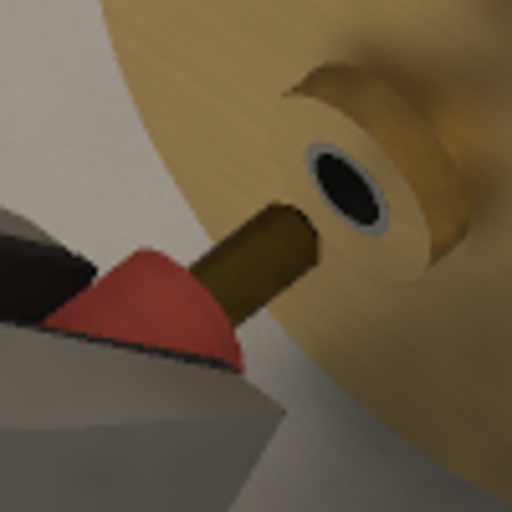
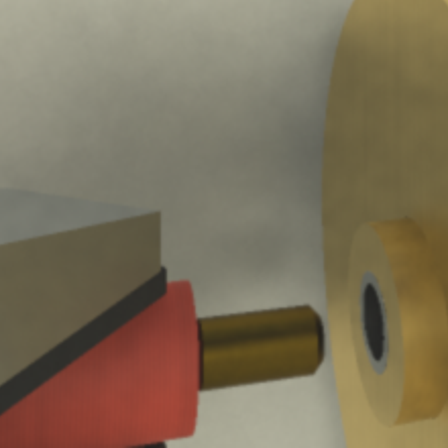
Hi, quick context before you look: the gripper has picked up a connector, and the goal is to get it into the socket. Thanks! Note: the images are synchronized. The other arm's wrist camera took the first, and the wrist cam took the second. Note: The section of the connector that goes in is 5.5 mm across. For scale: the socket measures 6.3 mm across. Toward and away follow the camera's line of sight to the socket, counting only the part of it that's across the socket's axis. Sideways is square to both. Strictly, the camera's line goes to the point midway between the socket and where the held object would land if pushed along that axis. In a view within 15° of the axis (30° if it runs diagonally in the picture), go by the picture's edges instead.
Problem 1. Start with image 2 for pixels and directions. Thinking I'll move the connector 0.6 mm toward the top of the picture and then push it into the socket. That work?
Yes. It's already straight, so go ahead.
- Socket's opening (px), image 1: [347, 189]
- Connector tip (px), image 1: [301, 227]
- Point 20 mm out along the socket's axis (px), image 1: [145, 355]
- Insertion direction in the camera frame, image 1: [0.65, -0.56, 0.52]
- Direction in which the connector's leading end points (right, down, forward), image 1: [0.67, -0.54, 0.50]
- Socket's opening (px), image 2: [373, 321]
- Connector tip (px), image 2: [319, 338]
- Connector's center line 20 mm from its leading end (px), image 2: [73, 371]
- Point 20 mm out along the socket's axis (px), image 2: [139, 360]
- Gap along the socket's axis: 5.1 mm
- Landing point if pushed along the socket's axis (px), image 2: [375, 328]
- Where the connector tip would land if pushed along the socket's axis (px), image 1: [351, 187]

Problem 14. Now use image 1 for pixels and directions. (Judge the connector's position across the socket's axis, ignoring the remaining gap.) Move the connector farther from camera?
Yes
